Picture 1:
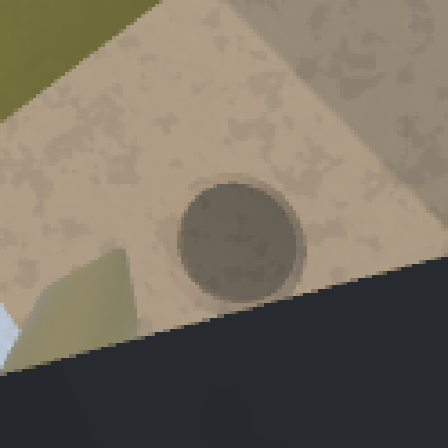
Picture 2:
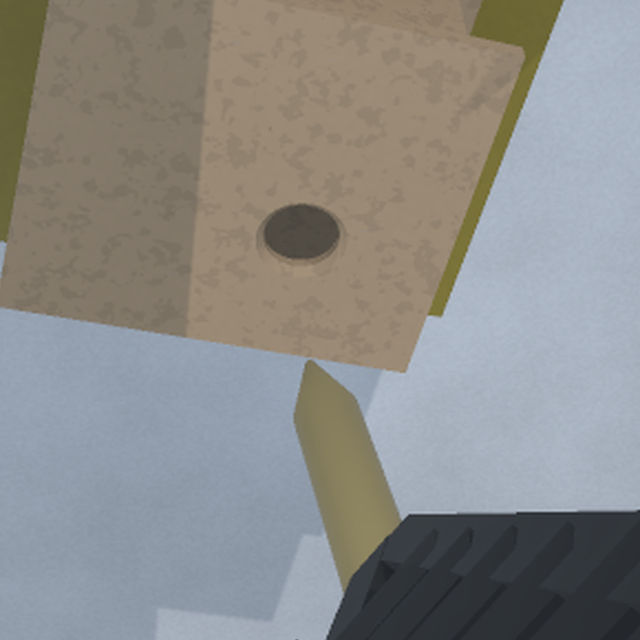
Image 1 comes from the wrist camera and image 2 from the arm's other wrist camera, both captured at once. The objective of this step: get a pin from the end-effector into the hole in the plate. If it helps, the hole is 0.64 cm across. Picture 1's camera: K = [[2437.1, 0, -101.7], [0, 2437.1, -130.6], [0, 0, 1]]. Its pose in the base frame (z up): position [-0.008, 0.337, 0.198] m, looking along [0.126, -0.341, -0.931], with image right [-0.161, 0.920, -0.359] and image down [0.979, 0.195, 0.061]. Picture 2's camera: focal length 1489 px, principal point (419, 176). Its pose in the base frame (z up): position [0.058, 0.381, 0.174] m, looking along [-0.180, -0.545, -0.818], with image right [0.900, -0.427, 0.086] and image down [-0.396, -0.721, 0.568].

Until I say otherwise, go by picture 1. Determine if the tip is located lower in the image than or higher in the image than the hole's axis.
Higher

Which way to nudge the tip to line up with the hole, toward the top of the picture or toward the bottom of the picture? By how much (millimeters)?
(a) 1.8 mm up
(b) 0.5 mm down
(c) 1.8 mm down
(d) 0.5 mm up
c

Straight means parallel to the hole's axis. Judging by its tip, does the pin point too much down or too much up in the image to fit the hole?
up

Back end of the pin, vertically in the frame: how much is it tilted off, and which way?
13°, down

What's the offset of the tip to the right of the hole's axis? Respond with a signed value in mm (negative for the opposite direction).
-2.9

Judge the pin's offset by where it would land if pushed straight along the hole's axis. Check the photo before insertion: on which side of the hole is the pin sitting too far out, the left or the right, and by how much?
The left, 2.9 mm

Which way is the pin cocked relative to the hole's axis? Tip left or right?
Left
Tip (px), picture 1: (119, 254)
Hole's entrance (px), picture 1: (233, 245)
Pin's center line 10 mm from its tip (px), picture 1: (73, 351)
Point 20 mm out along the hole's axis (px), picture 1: (130, 337)
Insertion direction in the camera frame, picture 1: [0.36, -0.06, 0.93]
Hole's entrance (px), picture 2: (301, 240)
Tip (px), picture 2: (309, 363)
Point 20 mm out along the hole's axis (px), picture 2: (307, 406)
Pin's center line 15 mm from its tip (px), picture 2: (345, 472)
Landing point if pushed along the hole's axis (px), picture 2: (306, 272)
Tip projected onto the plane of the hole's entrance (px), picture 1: (179, 208)

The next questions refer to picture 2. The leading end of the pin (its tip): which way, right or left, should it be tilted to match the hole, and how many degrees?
Right, 8°
